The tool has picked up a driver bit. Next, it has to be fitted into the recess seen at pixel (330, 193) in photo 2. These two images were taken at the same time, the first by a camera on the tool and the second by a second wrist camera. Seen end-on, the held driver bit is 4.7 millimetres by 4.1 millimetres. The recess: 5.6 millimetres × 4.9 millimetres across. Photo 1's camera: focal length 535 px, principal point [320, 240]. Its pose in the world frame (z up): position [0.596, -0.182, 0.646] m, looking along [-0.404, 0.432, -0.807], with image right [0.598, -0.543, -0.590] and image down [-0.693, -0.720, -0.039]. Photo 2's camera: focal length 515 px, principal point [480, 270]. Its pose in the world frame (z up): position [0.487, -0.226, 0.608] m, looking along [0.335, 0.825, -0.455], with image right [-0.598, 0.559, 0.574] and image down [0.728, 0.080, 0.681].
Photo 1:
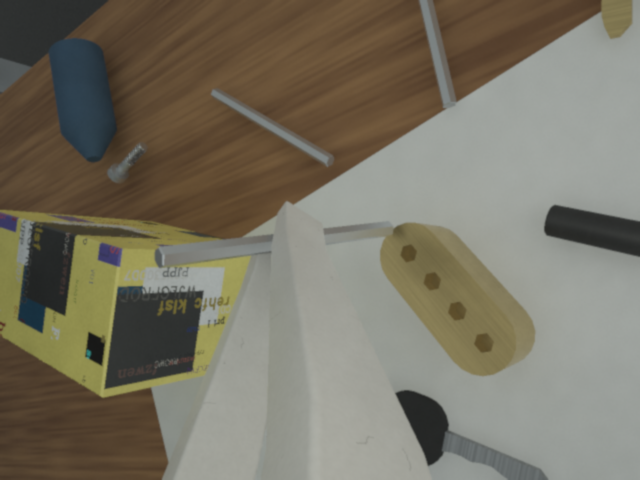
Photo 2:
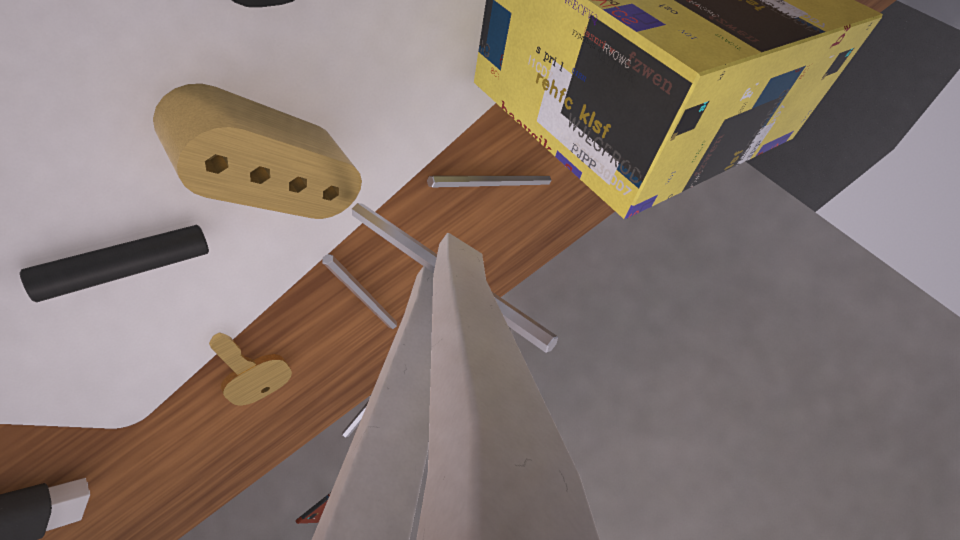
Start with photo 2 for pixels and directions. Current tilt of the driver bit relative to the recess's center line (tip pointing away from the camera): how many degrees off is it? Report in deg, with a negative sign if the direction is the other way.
+5

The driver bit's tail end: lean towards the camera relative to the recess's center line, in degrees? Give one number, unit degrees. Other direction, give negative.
+5

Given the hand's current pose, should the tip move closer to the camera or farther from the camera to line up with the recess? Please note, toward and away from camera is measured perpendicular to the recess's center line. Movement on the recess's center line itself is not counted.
Closer

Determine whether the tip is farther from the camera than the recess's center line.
Yes

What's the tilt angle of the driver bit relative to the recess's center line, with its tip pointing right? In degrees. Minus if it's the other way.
-14

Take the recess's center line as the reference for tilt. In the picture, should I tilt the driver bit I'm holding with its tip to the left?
No

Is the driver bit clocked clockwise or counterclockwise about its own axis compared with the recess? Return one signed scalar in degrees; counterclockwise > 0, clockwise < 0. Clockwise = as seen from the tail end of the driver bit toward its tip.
+3
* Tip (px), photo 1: [388, 228]
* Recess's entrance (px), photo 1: [408, 253]
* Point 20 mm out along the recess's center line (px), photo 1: [374, 251]
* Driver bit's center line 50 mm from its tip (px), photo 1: [247, 246]
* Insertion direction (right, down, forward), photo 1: [0.59, 0.04, 0.81]
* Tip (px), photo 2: [357, 209]
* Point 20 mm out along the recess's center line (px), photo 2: [364, 239]
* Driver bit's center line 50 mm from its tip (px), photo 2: [481, 295]
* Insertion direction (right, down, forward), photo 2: [-0.57, -0.68, 0.45]
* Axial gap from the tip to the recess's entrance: 3 mm
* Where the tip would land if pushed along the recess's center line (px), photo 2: [352, 202]
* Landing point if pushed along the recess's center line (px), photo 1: [393, 229]

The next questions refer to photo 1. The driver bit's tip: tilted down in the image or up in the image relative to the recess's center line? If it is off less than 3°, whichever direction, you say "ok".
Up
